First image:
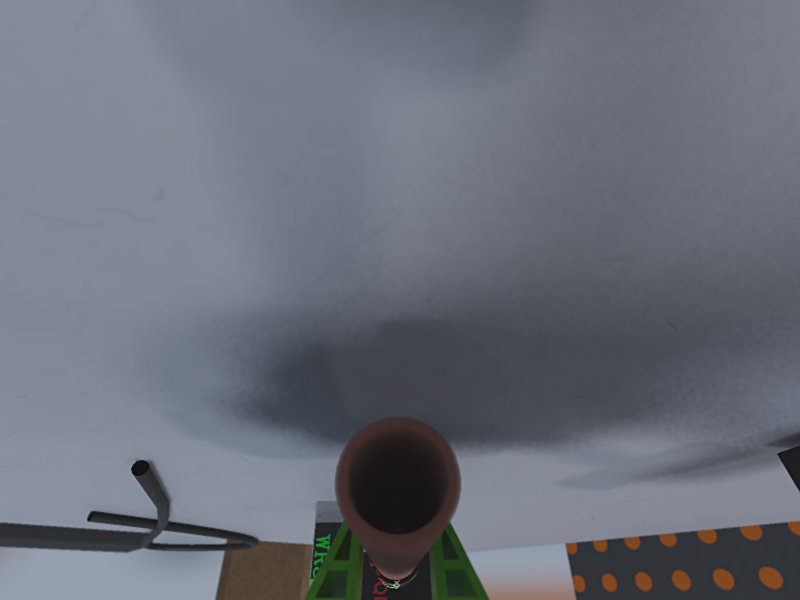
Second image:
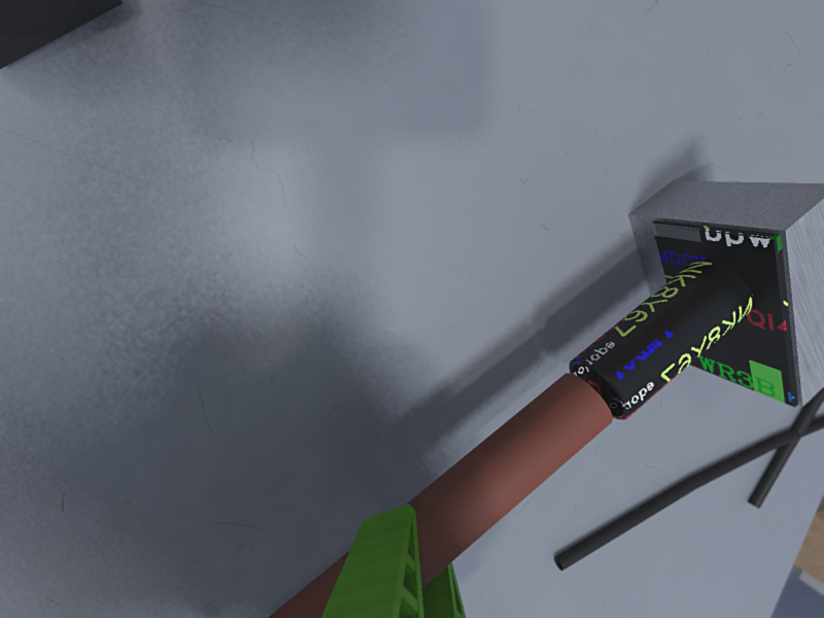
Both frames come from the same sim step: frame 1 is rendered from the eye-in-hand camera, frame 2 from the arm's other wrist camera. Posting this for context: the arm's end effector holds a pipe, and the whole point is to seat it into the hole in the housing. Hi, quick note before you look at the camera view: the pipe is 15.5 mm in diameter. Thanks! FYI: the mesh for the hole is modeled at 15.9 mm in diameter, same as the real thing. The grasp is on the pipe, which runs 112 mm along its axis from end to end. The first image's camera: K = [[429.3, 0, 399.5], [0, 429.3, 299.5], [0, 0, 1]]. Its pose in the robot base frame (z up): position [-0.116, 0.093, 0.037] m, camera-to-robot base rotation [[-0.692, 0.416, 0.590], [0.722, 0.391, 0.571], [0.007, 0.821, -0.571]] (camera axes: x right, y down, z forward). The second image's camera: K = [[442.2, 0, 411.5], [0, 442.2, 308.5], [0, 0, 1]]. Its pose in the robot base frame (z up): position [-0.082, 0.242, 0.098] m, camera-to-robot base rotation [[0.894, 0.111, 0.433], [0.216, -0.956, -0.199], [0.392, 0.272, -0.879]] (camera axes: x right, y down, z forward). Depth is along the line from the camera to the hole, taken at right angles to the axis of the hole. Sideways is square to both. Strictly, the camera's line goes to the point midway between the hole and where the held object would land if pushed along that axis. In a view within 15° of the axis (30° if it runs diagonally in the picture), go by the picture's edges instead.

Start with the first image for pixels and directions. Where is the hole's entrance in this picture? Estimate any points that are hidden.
[395, 553]

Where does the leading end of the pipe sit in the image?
[395, 552]

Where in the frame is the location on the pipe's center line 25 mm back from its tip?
[396, 545]

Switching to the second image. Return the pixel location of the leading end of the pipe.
[586, 398]

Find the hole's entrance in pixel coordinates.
[596, 390]

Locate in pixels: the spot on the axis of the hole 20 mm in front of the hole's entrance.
[536, 440]

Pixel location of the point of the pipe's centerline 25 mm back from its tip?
[510, 462]

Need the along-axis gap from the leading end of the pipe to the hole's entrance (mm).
3.3

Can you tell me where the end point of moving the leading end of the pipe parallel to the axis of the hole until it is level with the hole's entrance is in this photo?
[596, 390]

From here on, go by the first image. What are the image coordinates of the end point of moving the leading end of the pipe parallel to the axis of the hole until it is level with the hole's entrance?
[395, 553]

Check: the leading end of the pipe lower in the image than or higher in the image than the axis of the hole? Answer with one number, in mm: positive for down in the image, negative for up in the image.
0.0

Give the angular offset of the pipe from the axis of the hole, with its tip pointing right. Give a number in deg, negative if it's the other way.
-0.2

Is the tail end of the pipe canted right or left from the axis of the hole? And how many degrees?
0.2 deg right

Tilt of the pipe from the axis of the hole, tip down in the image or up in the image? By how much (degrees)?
0.3 deg up

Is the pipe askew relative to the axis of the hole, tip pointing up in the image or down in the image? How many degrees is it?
0.3 deg up

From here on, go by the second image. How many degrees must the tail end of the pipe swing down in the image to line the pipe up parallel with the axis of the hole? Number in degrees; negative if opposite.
-0.1

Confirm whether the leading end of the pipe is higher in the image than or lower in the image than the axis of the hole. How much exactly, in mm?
0.0 mm

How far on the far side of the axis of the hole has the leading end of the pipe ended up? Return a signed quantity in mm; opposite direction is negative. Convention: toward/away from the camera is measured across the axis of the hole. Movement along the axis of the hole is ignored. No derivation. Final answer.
0.0

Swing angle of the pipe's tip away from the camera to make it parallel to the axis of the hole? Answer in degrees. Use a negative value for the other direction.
-0.4

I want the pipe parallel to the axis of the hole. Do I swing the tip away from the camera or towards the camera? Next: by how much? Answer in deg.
0.4 deg towards
